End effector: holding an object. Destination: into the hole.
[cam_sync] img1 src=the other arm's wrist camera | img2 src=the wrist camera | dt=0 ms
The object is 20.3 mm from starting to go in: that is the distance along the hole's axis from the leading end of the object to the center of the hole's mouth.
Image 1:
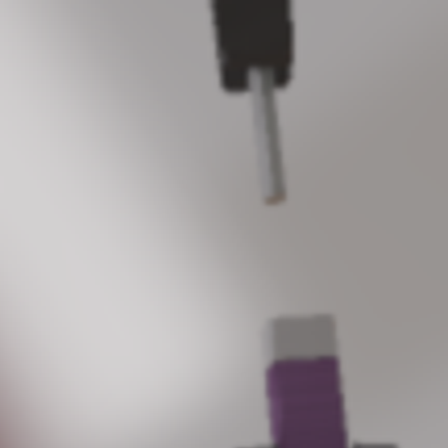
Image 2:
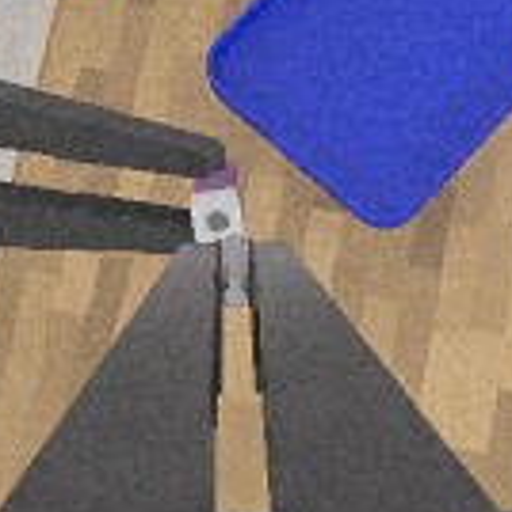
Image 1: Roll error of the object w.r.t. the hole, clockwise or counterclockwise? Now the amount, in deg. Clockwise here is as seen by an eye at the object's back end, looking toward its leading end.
Can't tell exactly from this view: probably between 18.0 deg clockwise and 22.0 deg counterclockwise. I'd look again from closer, or from another side.
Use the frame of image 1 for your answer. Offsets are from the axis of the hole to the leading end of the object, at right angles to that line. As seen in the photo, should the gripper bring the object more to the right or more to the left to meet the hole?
It should bring it more to the right.
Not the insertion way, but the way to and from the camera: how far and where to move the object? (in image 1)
3.0 mm closer to the camera
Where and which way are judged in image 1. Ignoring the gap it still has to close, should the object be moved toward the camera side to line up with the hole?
Yes
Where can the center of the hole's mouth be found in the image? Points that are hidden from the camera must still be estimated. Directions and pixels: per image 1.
(296, 323)
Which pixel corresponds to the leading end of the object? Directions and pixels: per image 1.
(274, 200)
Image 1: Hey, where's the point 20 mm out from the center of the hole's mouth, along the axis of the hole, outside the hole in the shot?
(282, 195)
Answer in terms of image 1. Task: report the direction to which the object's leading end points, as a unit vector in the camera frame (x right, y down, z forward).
[0.10, 0.97, -0.21]
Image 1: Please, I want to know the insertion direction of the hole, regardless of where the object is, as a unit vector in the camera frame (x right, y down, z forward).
[0.10, 0.97, -0.21]
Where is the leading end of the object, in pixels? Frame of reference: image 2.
(233, 243)
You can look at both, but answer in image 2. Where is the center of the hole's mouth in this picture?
(217, 222)
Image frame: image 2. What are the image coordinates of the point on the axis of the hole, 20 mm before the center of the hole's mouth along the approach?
(216, 249)
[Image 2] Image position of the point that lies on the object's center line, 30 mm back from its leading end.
(235, 294)
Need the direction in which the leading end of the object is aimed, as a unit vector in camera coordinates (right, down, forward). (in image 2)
[0.02, -0.22, 0.98]
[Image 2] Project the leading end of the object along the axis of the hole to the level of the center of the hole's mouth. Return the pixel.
(233, 216)
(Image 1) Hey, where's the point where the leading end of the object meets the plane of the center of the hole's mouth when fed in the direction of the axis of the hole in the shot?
(288, 329)
